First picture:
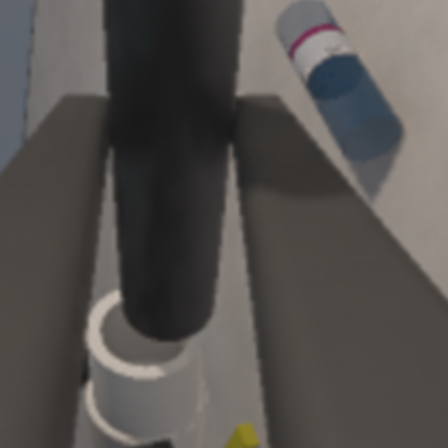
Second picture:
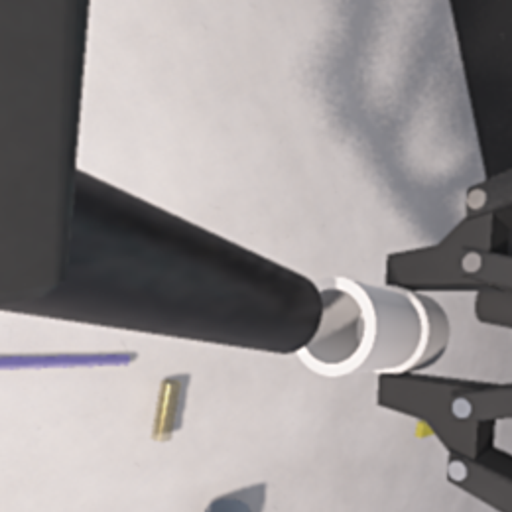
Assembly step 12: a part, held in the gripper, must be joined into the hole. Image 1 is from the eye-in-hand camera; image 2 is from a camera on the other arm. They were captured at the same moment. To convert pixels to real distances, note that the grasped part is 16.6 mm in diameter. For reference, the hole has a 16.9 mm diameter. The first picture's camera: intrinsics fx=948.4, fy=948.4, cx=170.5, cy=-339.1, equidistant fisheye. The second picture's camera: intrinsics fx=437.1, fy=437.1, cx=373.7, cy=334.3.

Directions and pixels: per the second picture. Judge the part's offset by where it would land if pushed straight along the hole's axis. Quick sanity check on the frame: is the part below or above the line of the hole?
Above
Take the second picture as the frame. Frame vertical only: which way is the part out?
Toward the top
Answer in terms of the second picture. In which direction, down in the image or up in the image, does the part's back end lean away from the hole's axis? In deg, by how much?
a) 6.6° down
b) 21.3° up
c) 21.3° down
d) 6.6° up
d
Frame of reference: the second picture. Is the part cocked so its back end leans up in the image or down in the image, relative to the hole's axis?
Up
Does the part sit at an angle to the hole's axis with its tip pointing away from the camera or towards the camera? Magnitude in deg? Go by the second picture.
2.7° away
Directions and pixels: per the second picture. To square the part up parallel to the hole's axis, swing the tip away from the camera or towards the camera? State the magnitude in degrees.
2.7° towards
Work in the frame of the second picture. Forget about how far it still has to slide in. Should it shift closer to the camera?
Yes
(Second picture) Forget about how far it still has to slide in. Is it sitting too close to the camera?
No
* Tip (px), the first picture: [167, 302]
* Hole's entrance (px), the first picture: [145, 330]
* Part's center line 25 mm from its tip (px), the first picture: [169, 237]
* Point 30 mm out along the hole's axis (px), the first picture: [144, 240]
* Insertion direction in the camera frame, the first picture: [-0.01, 0.95, 0.32]
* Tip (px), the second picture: [286, 313]
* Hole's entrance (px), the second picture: [331, 326]
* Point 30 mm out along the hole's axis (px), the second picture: [230, 319]
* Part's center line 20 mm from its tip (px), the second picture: [214, 291]
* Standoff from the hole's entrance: 11.4 mm
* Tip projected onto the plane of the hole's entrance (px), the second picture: [318, 316]
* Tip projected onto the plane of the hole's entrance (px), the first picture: [167, 333]
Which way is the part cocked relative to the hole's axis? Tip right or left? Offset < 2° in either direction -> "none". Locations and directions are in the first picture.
none
